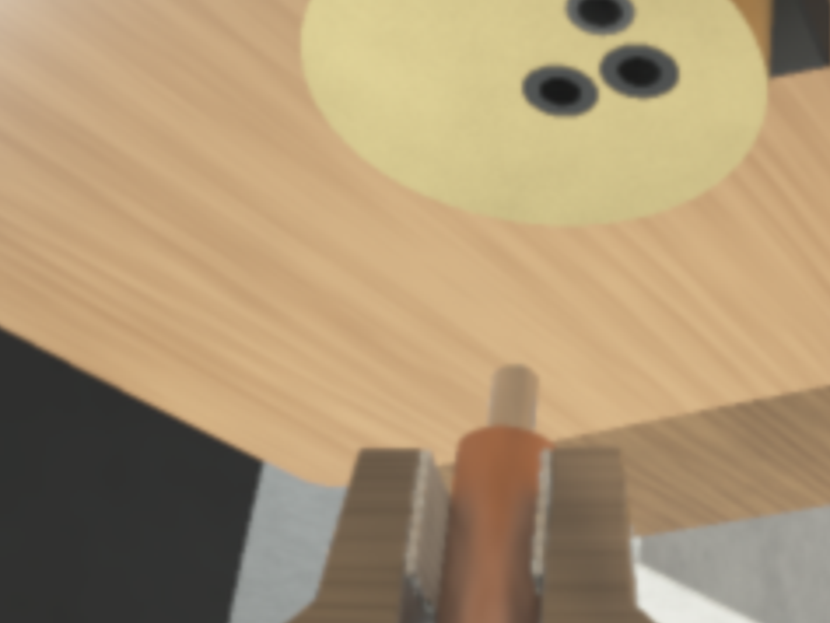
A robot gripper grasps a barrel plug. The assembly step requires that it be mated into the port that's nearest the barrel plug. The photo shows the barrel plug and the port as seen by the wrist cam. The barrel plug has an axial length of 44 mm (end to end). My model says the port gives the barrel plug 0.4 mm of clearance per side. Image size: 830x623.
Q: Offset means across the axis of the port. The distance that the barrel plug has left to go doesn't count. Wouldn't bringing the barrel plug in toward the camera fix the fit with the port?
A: No

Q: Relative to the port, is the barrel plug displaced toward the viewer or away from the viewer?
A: Toward the viewer

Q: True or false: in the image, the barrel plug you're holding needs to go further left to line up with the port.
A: True

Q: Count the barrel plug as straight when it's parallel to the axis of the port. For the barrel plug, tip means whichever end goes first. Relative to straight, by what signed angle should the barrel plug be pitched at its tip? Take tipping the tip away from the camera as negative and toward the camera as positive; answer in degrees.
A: +8°

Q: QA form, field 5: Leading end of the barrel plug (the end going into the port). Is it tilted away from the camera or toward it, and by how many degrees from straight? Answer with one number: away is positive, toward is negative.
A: 8°

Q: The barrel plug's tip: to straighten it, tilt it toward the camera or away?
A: Toward, by 8°.

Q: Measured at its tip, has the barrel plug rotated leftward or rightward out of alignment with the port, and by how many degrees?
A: Leftward, 3°
